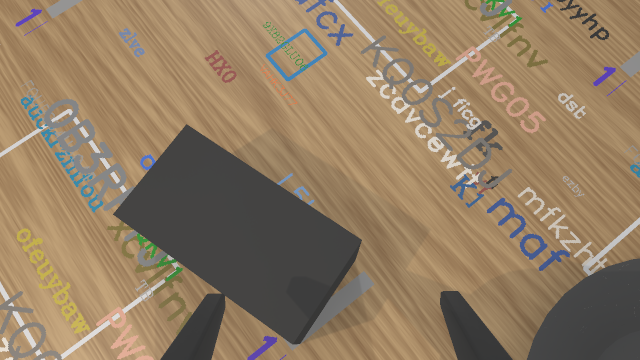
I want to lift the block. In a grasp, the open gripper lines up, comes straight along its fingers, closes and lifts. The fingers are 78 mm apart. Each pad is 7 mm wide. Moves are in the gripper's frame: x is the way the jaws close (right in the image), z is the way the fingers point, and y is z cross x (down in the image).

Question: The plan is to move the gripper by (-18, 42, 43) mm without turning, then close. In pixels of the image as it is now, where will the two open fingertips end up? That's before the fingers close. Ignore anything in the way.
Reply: (210, 333) and (377, 331)

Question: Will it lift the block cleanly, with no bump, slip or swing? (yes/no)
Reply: no
